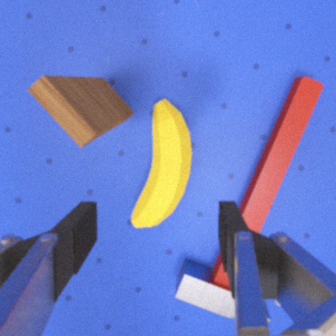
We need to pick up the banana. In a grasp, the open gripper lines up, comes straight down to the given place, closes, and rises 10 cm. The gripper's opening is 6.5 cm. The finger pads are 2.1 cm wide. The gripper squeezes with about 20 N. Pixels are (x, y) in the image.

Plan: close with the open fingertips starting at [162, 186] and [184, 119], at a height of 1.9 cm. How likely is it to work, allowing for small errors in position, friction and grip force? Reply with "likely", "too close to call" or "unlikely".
unlikely
